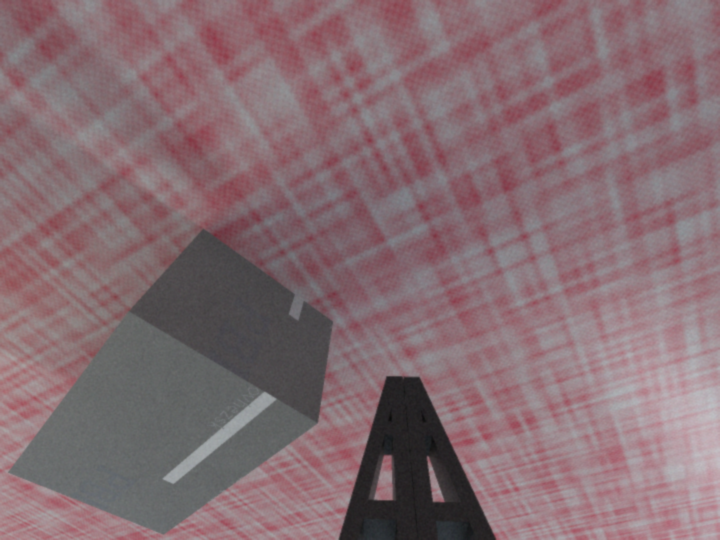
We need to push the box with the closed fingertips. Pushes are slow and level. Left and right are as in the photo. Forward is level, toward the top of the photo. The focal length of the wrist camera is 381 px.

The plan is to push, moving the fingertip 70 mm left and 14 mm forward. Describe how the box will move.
It slides, and turns counterclockwise by about 25° (seen from above).

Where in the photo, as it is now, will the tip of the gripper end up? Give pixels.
(131, 338)

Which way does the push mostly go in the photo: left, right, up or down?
left

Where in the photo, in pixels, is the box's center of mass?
(182, 391)

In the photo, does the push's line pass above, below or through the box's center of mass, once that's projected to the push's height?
Above it
